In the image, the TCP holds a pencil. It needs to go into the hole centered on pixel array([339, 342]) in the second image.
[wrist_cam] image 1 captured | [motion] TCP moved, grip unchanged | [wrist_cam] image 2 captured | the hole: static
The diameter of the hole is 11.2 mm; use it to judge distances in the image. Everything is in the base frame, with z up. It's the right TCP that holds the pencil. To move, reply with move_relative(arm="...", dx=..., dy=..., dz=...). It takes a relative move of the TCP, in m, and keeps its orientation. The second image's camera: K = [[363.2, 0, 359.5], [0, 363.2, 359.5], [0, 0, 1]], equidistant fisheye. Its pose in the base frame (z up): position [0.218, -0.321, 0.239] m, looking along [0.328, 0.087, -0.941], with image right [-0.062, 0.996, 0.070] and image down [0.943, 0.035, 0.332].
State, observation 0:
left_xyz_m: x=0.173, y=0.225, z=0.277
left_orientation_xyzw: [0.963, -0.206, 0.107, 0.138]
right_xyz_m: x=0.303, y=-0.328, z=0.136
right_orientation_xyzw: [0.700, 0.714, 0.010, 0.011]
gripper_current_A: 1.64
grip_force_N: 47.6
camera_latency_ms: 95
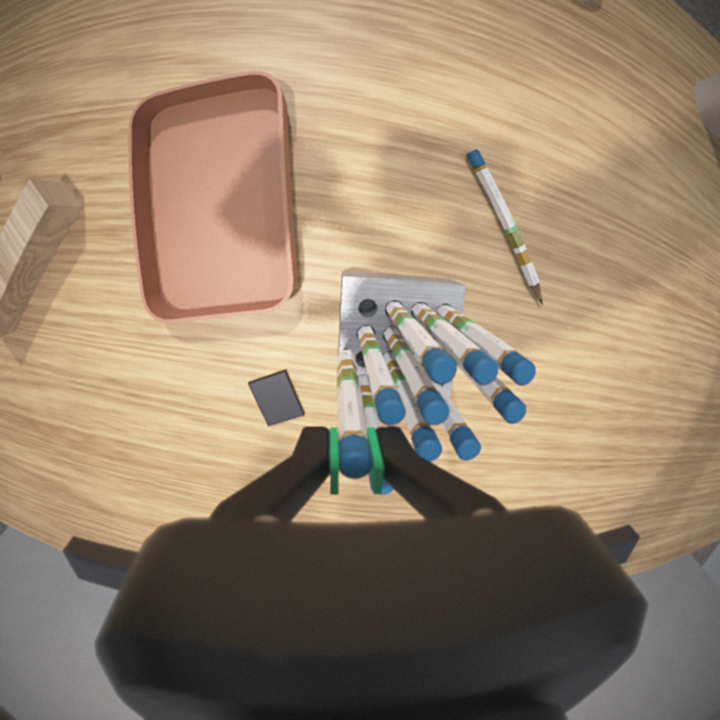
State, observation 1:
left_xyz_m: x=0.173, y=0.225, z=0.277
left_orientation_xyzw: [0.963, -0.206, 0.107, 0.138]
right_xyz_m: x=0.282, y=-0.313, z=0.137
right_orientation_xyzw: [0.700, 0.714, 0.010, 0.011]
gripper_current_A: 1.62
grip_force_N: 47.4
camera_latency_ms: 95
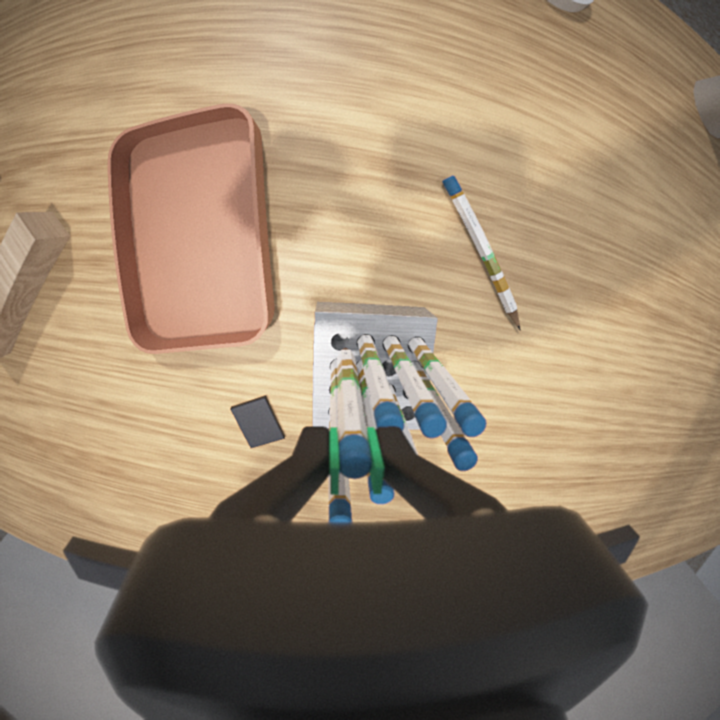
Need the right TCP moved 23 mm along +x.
move_relative(arm="right", dx=0.023, dy=0.000, dz=0.000)
